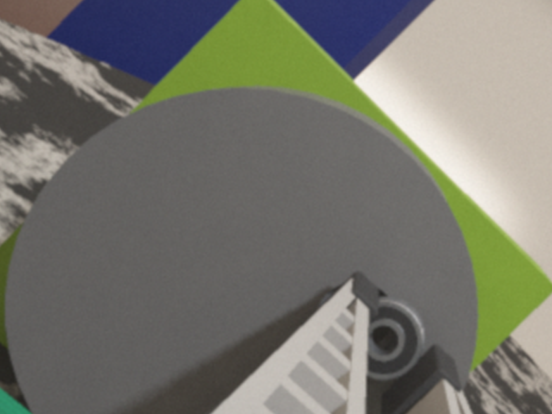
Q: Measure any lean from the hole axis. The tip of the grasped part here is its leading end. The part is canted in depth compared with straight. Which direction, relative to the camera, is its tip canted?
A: Away from the camera
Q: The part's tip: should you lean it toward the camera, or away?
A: toward
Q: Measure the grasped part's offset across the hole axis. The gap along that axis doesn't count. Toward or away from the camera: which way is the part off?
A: Away from the camera
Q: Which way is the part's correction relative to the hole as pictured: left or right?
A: Left
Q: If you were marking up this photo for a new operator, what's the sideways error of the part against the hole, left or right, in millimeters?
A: Right, 7.4 mm
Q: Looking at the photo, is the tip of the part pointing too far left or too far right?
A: It's pointing too far right.
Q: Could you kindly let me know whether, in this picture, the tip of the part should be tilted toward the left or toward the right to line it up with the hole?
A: The tip should be tilted toward the left.
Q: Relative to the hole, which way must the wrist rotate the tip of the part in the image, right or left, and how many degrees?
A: Left, 6 degrees
